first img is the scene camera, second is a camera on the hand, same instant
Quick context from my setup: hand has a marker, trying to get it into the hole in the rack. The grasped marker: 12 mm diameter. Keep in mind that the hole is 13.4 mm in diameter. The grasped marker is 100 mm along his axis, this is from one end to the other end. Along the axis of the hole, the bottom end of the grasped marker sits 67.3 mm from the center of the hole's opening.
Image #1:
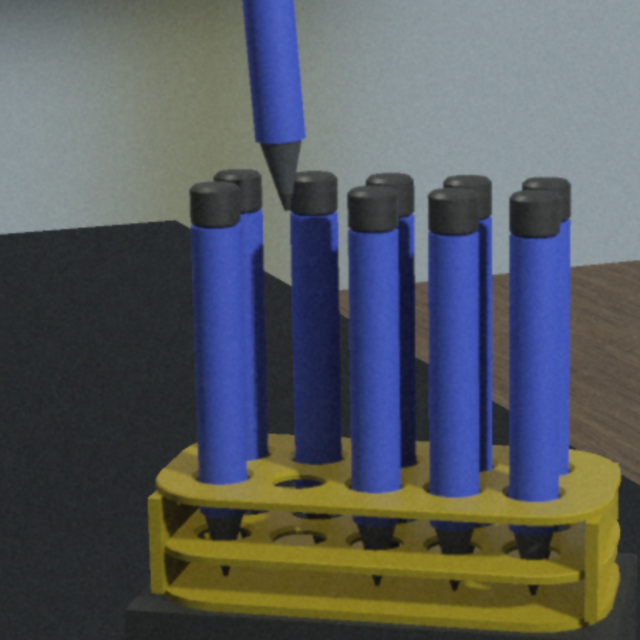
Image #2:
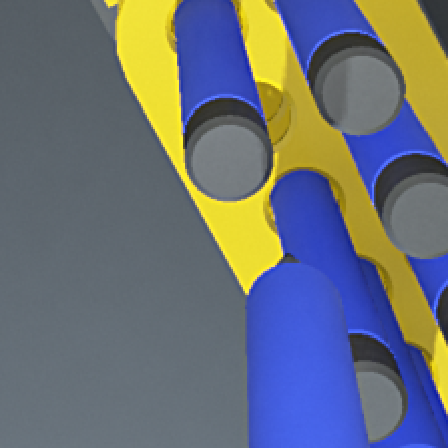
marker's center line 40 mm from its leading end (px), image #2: (302, 395)
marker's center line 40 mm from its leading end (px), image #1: (271, 44)
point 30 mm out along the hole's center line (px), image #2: (270, 173)
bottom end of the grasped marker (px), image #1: (286, 210)
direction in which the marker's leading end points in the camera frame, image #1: [0.07, 0.97, 0.23]
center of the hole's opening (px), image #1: (298, 479)
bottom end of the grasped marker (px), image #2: (288, 257)
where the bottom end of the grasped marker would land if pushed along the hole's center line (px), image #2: (252, 110)
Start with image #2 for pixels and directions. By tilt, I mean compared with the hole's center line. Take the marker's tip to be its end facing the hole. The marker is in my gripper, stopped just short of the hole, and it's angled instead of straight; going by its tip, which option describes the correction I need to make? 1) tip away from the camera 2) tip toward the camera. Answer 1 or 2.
2
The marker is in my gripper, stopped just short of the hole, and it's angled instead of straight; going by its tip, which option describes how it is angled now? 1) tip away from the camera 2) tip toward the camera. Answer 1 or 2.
1
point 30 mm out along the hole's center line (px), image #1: (296, 361)
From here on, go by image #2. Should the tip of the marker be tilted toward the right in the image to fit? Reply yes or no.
no
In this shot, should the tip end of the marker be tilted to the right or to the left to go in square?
It should be tilted to the left.
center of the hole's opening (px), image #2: (256, 117)
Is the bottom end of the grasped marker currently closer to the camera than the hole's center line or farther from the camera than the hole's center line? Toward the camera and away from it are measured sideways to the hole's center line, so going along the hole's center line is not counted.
closer
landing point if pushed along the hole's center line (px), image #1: (292, 478)
